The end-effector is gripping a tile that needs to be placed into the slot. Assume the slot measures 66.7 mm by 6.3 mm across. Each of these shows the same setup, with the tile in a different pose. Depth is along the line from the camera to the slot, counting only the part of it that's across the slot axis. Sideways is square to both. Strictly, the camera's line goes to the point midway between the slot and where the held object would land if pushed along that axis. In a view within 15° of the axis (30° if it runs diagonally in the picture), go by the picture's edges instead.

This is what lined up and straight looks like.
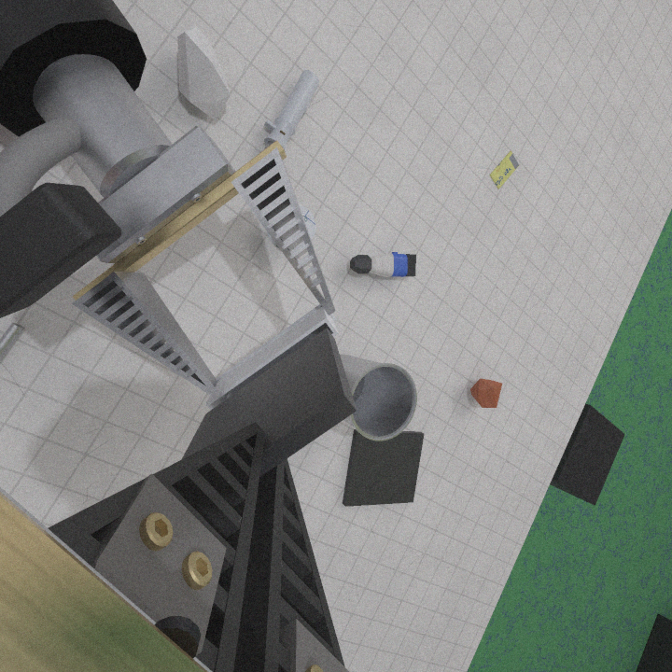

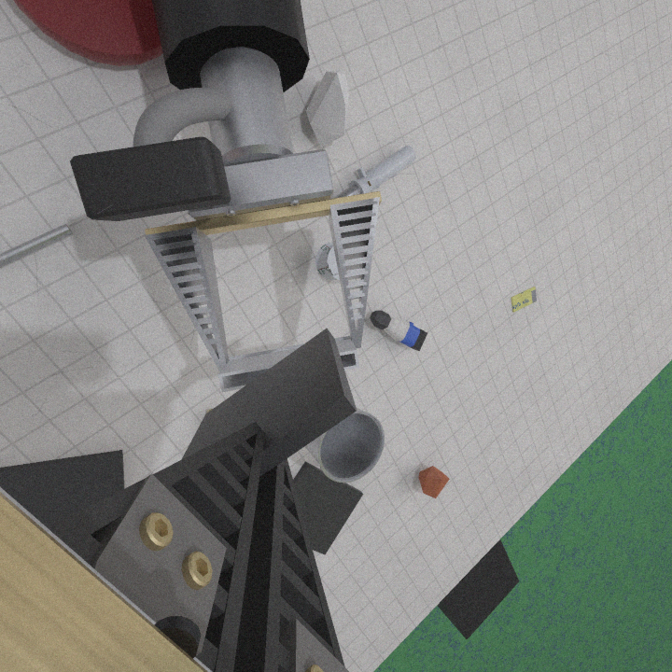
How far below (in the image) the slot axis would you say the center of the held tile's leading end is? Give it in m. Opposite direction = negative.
-0.0036
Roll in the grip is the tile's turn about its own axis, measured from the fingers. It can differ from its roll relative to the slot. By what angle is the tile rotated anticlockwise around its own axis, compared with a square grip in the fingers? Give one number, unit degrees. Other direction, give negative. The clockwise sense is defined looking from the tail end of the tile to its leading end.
0
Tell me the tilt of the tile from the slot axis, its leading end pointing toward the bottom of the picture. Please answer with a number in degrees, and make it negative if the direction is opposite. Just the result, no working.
-5
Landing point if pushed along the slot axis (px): [273, 364]

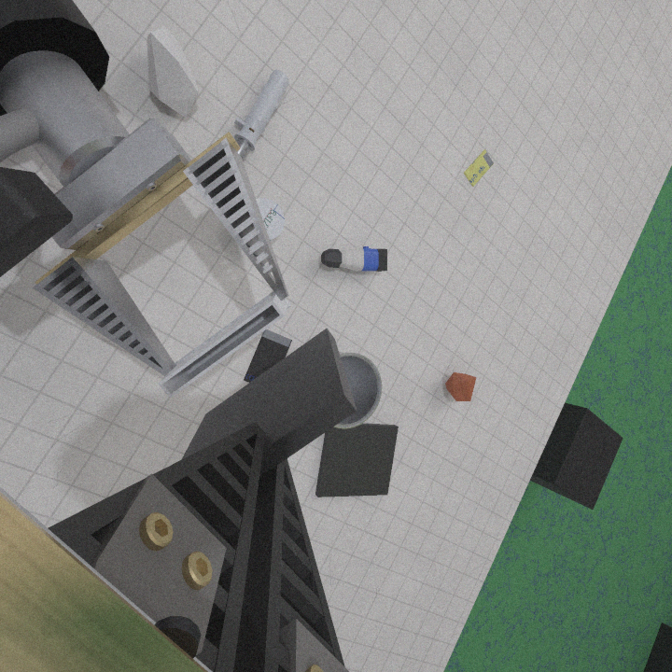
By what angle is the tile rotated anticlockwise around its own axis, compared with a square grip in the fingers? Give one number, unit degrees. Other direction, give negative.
0
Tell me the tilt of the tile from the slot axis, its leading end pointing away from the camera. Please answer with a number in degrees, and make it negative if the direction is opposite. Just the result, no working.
0
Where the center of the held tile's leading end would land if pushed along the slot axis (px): [273, 362]

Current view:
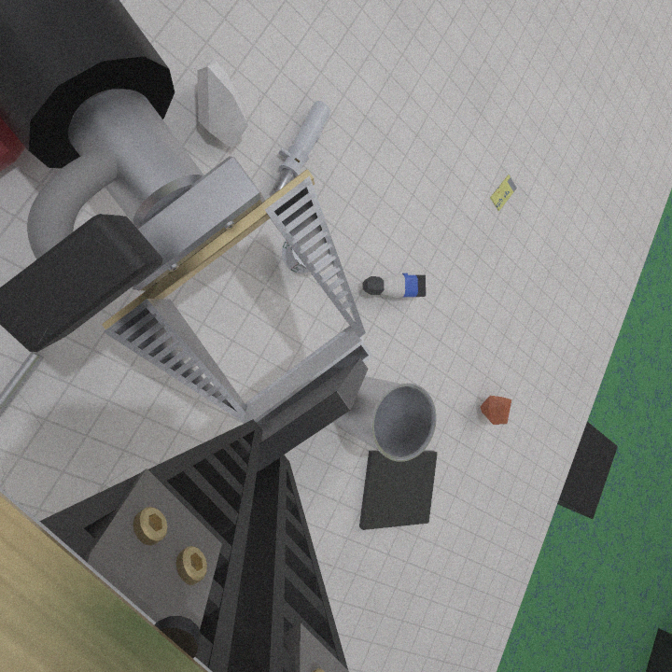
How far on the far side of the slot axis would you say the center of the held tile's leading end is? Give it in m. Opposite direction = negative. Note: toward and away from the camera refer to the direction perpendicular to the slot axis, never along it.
+0.0024
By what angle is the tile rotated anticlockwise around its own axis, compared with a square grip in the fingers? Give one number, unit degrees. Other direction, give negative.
+1
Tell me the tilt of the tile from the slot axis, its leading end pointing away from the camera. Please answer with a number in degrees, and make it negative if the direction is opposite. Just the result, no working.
+10
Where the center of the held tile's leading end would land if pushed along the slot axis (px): [302, 398]

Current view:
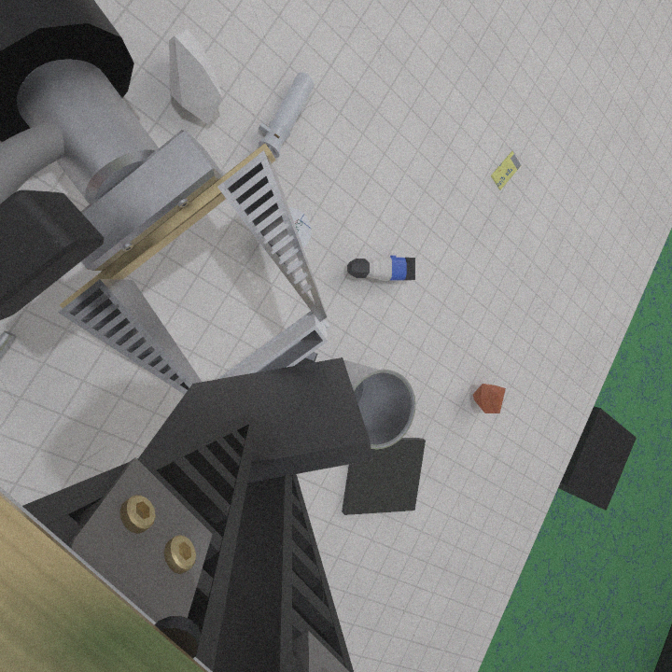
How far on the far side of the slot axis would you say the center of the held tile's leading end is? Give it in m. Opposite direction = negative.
-0.0036
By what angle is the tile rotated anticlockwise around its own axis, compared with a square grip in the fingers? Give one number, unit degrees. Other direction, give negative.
-26
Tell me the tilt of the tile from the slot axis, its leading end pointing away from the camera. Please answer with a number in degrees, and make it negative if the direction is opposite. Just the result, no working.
0
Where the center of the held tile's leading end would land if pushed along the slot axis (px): [270, 373]

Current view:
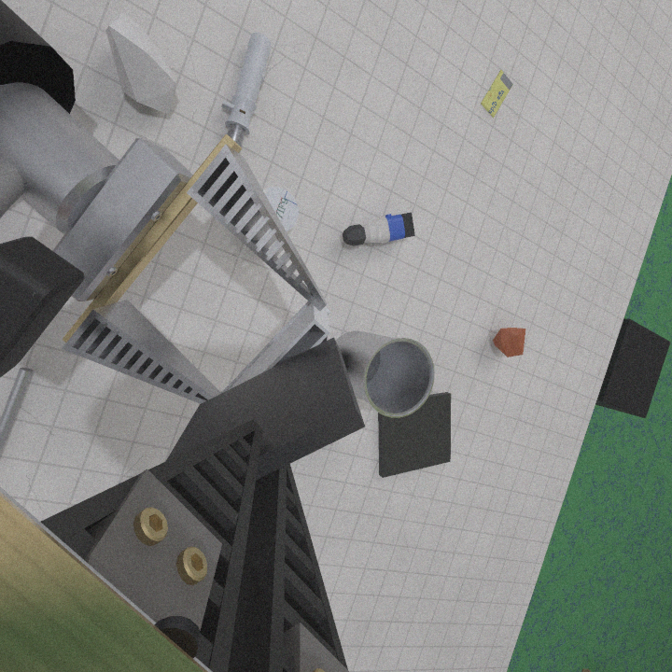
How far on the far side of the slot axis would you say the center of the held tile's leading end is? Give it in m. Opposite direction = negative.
-0.0031
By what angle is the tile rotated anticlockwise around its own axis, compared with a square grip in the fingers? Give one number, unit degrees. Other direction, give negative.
-9
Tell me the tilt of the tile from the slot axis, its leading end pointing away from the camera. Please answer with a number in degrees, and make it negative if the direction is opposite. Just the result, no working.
+6
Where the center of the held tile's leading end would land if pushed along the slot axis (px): [270, 374]
